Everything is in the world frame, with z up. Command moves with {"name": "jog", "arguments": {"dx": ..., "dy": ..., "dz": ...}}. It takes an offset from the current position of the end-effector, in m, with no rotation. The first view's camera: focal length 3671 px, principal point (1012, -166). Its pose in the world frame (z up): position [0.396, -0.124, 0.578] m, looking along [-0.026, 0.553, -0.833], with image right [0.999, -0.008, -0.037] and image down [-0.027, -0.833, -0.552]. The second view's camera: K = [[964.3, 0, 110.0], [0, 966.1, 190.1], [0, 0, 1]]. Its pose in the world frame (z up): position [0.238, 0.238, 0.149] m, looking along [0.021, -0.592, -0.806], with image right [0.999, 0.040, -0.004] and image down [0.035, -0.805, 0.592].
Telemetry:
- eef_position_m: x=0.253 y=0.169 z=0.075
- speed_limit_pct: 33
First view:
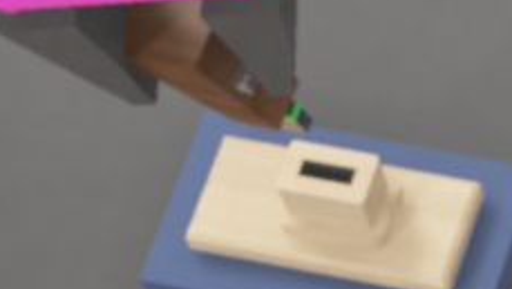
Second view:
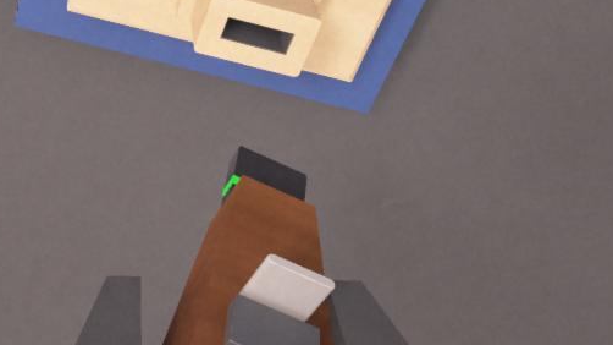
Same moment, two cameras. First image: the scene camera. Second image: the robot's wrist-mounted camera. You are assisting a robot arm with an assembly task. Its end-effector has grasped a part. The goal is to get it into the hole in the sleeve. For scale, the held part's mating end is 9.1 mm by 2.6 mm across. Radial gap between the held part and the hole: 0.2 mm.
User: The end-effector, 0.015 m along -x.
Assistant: {"name": "jog", "arguments": {"dx": -0.015, "dy": 0.000, "dz": 0.000}}

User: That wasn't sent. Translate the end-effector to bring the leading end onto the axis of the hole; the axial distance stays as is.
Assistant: {"name": "jog", "arguments": {"dx": 0.001, "dy": 0.004, "dz": 0.000}}

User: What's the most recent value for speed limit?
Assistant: 33%
